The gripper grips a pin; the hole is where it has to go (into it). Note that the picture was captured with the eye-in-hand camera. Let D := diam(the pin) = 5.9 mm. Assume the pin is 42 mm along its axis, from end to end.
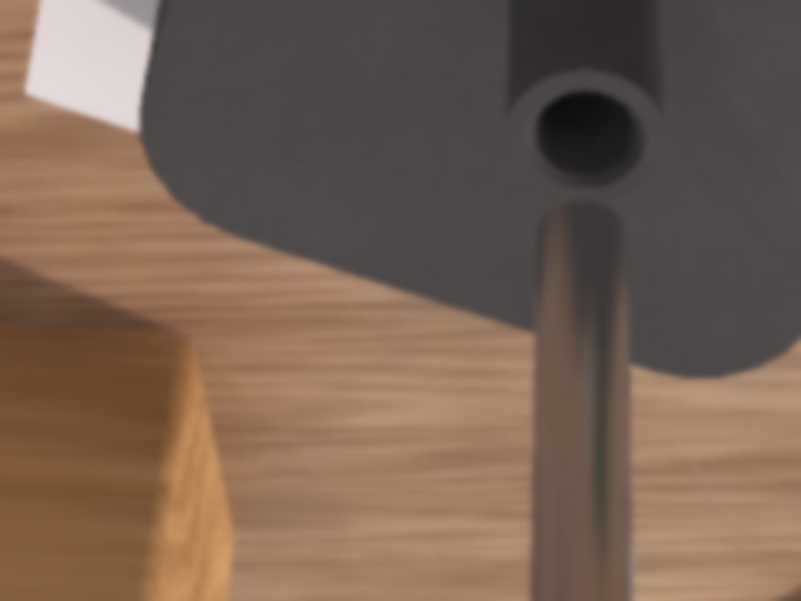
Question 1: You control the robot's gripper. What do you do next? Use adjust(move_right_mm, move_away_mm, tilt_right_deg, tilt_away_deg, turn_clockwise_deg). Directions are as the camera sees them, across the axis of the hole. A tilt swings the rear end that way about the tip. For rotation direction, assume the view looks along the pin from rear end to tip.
adjust(0.2, -0.3, 0, 0, 0)
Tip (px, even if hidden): (581, 228)
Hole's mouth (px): (585, 140)
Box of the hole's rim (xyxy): [534, 97, 635, 181]
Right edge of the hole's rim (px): (636, 140)
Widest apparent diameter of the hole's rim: 102 px
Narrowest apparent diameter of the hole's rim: 84 px
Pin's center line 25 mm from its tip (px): (581, 542)
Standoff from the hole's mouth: 8 mm
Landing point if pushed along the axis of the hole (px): (581, 144)
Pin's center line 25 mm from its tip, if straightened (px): (581, 542)
